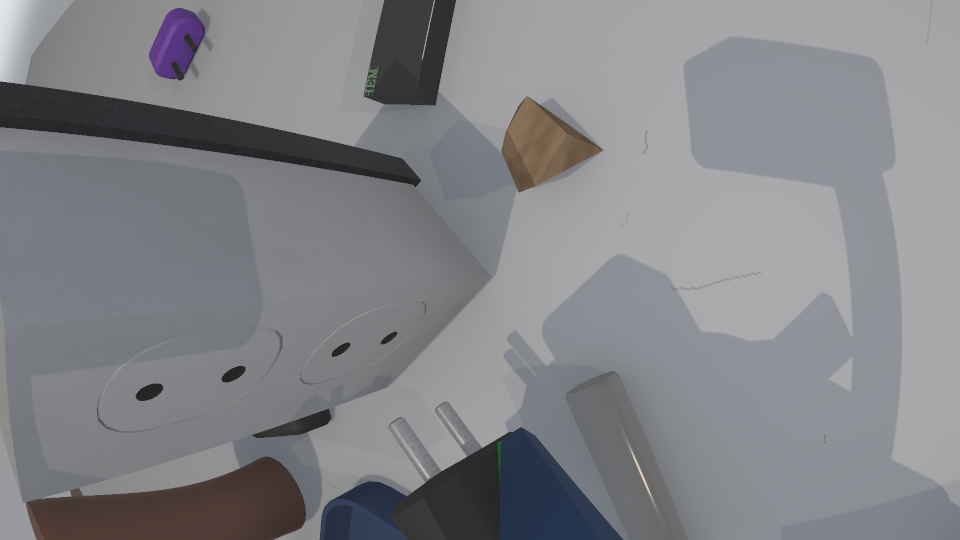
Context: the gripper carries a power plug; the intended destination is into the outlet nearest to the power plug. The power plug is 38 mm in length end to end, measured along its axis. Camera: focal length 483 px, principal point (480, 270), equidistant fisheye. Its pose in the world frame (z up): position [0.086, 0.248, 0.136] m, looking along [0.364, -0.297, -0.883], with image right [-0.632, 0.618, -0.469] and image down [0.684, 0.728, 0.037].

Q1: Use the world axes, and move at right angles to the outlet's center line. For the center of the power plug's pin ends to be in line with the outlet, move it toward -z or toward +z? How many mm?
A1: -z, 2.0 mm

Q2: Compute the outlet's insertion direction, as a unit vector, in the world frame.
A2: [0.00, -1.00, 0.00]

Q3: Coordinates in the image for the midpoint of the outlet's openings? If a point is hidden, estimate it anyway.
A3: (366, 343)

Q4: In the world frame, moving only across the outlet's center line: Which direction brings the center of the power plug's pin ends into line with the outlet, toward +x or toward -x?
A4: +x

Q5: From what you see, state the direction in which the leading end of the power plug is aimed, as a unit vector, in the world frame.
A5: [-0.01, -1.00, -0.06]

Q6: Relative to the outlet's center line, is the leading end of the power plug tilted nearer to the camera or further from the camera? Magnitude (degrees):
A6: Further, 2 degrees

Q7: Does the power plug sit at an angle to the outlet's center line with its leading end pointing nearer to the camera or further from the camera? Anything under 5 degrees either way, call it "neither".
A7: neither

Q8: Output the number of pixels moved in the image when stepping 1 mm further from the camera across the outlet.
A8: 1.2

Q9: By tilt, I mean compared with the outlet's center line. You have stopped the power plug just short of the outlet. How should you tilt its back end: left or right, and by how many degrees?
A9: Right, 2°

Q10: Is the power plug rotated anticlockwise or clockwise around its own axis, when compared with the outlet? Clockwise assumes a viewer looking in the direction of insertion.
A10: Clockwise

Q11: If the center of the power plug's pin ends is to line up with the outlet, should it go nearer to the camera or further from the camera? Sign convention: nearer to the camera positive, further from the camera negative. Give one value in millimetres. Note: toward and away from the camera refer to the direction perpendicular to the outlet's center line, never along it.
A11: -3.0

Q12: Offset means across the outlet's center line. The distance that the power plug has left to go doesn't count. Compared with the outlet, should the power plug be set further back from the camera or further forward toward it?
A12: Further back

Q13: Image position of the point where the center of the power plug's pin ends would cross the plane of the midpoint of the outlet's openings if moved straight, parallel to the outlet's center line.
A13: (365, 339)

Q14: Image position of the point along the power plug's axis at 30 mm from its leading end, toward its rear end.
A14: (493, 514)

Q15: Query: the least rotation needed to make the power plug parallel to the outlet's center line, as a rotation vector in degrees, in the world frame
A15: [-3, 0, 0]

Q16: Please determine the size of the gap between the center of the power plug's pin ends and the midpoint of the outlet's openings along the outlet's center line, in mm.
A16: 23.1 mm

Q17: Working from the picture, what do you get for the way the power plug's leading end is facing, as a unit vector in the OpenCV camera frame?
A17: [-0.59, -0.73, 0.35]

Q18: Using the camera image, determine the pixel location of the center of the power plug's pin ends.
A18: (419, 412)
